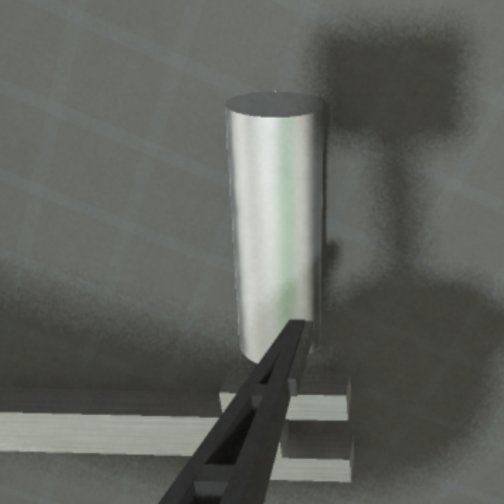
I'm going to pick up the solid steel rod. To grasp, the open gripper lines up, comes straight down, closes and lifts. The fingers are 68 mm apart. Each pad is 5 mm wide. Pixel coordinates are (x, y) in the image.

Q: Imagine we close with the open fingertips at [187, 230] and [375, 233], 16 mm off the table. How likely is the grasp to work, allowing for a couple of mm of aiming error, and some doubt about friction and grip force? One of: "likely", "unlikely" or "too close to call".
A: too close to call
